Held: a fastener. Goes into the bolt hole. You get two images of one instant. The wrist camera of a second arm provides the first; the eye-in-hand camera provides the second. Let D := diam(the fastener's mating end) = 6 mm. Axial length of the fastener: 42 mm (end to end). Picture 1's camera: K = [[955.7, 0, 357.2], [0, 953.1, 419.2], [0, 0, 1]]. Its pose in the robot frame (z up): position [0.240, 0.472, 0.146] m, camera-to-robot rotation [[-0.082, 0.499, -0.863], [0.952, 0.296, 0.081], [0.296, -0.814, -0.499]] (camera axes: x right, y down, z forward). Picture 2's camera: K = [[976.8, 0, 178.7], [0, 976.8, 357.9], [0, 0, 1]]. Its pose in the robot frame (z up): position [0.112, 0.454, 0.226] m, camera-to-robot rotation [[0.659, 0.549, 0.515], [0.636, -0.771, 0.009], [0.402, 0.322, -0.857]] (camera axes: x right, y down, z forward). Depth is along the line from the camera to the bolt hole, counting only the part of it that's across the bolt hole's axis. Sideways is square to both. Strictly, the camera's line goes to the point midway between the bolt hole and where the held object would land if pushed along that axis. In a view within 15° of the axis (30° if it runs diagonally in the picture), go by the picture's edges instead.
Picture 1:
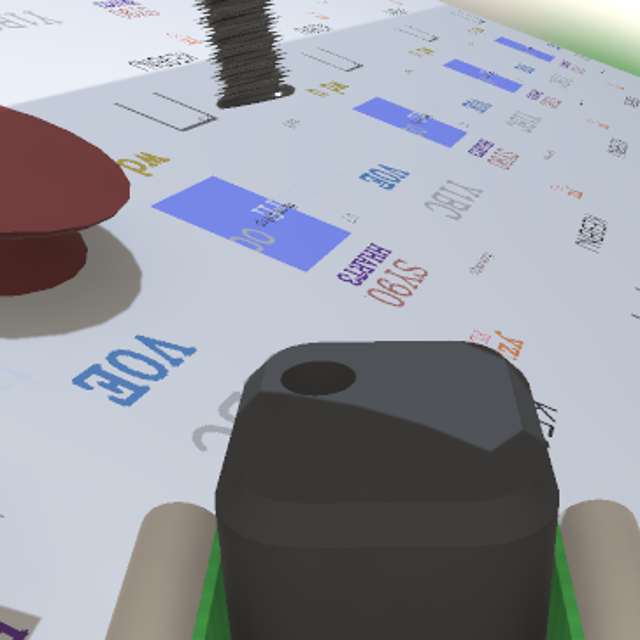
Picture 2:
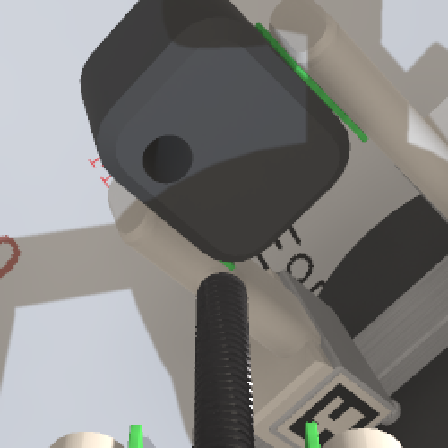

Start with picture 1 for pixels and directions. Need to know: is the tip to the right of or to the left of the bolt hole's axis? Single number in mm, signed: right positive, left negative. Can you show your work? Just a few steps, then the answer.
Tip at (256, 101), bolt hole at (318, 377)
Gap along the axis ≈ 25.5 mm
Pushed straight in, it lands at (279, 409)
Its miss has a component of 40.4 px left
Scale that way ≈ 11.42 px/mm
Offset = 40.4 / 11.42 = 3.5 mm
=> -3.5

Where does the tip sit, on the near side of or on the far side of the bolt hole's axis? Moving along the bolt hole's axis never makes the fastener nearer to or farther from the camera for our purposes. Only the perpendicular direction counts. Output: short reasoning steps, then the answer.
Picture 1: tip at (256, 101), bolt hole at (318, 377)
Picture 2: tip at (222, 293), bolt hole at (167, 159)
Let g be the gap along the axis, d the offset away from picture 1's camera, and s the offset to the right in picture 1
s ≈ -3.5 mm
In picture 1 it looks 20.1 mm out along the axis: 0.89 g + 0.46 d + 0.01 s = 20.1
In picture 2 it looks 16.5 mm out along the axis: 0.41 g - 0.79 d - 0.45 s = 16.5
Solving: g = 25.5 mm, d = -5.6 mm
=> near side

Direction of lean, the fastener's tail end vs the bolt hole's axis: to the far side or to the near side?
far side

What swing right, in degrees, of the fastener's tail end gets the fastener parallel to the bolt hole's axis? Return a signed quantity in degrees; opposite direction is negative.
9

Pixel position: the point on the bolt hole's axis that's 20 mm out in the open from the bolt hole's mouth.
(307, 155)

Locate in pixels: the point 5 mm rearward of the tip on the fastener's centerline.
(240, 27)

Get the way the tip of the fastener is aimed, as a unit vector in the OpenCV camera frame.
[0.18, 0.91, 0.37]

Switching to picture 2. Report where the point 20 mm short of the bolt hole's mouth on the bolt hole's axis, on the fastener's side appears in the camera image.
(196, 225)

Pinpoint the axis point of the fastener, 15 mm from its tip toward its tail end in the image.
(222, 369)

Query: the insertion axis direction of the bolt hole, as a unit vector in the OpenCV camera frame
[-0.18, -0.55, 0.81]

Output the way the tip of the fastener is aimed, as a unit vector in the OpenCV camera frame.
[0.03, -0.58, 0.81]

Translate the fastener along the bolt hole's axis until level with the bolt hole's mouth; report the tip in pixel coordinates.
(182, 200)
